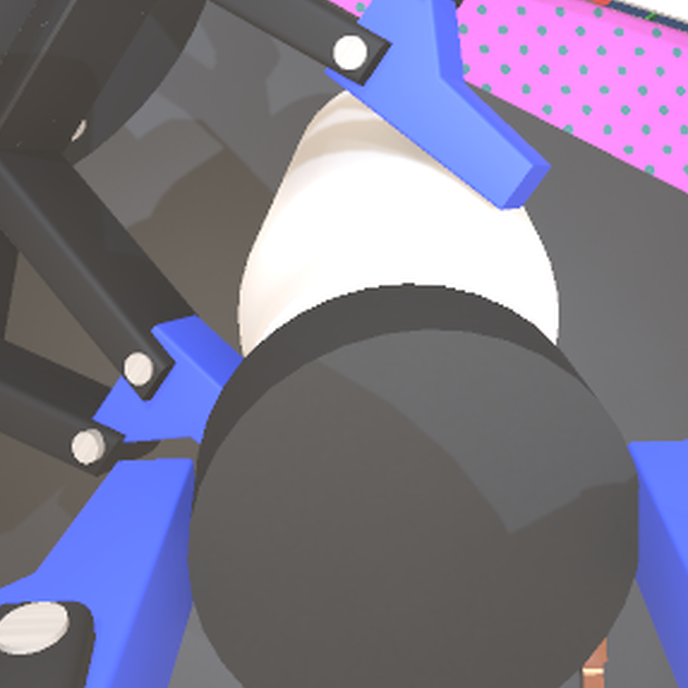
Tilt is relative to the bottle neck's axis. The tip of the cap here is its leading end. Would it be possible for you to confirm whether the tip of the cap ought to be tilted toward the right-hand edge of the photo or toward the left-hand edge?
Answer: It ought to be tilted toward the right-hand edge.

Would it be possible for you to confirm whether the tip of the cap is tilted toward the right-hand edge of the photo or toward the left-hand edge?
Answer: It is tilted toward the left-hand edge.

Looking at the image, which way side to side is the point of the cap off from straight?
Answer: Left
